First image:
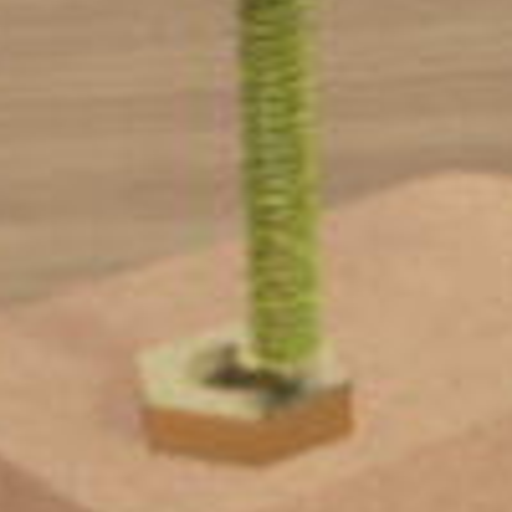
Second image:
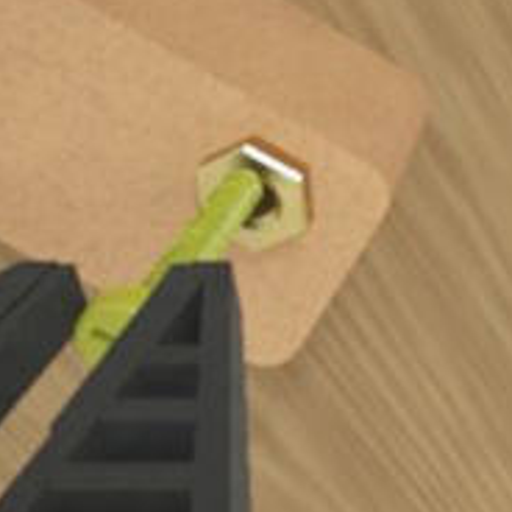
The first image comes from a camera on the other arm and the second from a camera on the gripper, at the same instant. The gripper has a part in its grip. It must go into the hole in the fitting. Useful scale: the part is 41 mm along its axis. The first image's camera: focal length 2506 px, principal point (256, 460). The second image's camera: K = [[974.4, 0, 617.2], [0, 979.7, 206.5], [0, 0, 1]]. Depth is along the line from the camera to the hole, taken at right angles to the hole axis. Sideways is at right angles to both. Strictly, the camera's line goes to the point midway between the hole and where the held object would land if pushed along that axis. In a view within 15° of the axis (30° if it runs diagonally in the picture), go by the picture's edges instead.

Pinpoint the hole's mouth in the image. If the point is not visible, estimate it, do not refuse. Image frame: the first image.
(242, 366)

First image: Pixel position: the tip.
(285, 354)

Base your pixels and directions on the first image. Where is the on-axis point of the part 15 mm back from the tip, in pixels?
(278, 174)

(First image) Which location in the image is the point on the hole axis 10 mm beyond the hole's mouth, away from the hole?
(237, 249)

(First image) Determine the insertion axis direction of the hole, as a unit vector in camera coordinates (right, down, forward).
[0.04, 0.90, 0.44]

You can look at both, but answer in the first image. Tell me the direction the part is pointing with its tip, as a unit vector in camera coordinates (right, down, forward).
[0.04, 0.89, 0.45]

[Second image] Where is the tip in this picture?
(243, 185)

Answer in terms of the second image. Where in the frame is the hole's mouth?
(250, 202)

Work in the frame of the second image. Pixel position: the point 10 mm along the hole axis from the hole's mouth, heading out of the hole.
(227, 235)

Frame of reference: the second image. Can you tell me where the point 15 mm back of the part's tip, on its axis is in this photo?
(206, 235)

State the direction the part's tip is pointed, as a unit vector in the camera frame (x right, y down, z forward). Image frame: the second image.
[-0.01, -0.47, 0.88]

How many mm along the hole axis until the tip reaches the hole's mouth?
1.4 mm

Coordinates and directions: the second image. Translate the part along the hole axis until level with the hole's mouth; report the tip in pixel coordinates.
(246, 181)

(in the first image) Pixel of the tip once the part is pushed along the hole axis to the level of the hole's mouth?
(286, 370)

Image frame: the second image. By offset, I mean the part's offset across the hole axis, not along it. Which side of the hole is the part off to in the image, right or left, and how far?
Left, 2.3 mm

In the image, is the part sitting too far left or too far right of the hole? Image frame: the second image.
Left

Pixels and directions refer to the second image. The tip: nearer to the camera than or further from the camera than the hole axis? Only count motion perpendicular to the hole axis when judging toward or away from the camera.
Nearer

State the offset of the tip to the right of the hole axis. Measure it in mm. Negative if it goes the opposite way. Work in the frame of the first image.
3.4

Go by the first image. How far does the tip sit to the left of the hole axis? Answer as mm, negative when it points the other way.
-3.4
